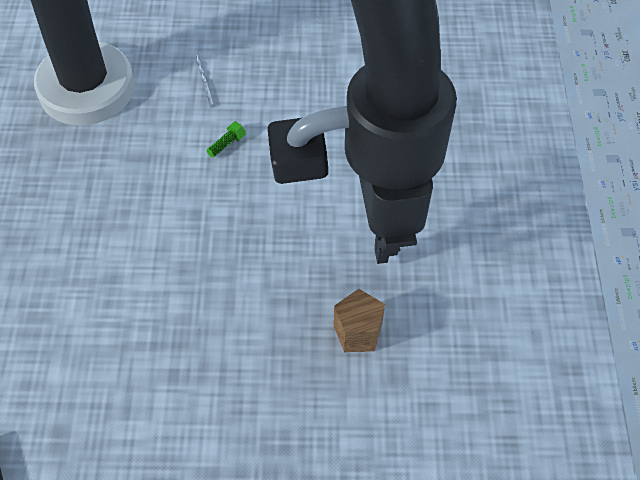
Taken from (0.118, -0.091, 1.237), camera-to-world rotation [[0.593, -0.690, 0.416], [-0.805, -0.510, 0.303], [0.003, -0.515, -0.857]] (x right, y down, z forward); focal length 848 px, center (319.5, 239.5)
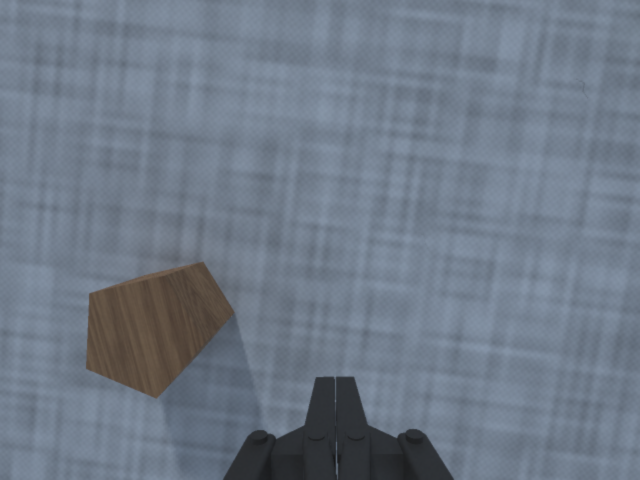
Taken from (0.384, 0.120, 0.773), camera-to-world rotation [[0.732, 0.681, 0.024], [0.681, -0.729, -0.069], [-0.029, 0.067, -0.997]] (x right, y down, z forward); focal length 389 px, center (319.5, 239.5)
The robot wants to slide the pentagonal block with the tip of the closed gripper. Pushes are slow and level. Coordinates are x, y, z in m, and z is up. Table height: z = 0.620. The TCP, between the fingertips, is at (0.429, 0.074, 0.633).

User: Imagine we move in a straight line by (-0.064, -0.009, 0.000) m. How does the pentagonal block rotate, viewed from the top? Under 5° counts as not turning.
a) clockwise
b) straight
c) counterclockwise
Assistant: c

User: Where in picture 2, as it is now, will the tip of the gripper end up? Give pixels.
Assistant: (192, 289)

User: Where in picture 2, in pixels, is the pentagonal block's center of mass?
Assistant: (165, 320)

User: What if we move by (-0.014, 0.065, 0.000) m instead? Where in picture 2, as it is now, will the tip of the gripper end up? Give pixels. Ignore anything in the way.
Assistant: (431, 234)

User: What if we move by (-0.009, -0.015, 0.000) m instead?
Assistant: (290, 400)

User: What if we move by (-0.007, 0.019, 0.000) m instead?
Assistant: (356, 339)

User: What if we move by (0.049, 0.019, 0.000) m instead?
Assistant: (466, 441)
